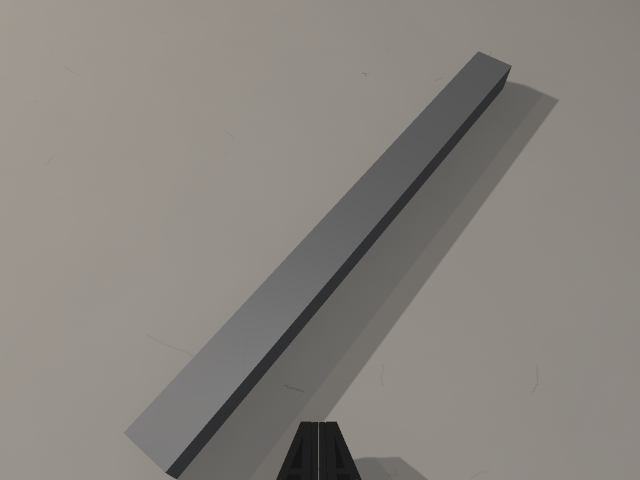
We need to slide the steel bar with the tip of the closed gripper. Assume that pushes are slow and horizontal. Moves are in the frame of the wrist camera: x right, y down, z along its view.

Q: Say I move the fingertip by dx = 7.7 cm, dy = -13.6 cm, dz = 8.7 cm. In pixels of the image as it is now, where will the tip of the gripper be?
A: [464, 118]

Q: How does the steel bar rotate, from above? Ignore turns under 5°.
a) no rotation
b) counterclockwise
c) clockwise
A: a
